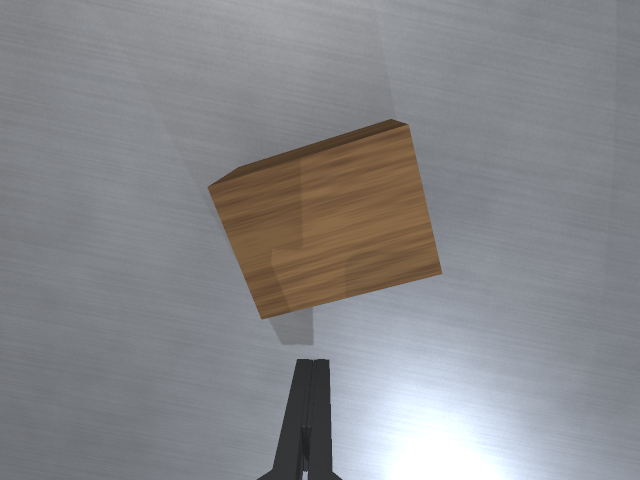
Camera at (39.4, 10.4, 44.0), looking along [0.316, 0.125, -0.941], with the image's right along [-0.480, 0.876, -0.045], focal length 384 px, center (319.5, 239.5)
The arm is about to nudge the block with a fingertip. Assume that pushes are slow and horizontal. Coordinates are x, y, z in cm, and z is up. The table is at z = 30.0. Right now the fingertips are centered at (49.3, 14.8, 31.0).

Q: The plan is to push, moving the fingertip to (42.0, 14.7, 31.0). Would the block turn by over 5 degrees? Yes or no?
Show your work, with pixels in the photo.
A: The push goes from (313, 379) to (409, 232).
In the photo, it goes mostly up.
The center of mass is at (329, 214). Projected to the push's height, it's at (329, 208).
The push's line passes right of the center of mass.
Pushing up, right of the center of mass, turns it counterclockwise.
Answer: Yes
